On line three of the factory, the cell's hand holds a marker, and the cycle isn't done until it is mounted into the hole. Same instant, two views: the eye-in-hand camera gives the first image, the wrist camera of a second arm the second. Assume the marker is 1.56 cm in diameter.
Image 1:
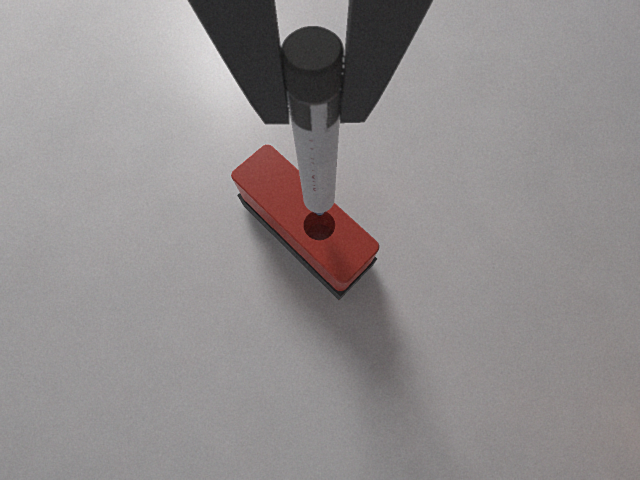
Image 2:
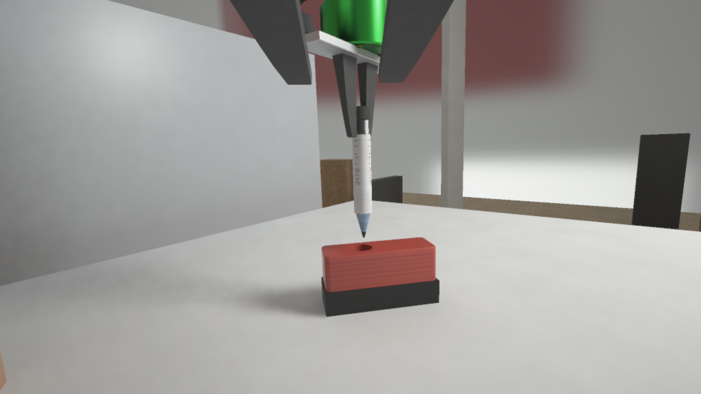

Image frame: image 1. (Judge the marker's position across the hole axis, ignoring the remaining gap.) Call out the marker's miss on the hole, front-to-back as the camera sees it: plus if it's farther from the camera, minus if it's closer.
+2.6 mm
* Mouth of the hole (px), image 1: [319, 225]
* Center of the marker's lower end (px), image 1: [319, 214]
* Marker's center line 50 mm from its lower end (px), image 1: [317, 171]
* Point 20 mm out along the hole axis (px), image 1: [318, 212]
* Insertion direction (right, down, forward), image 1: [0.01, 0.29, 0.96]
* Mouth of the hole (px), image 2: [361, 247]
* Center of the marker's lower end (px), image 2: [363, 237]
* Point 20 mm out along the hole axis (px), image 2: [361, 225]
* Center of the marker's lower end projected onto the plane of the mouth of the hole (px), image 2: [364, 248]
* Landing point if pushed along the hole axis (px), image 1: [319, 220]
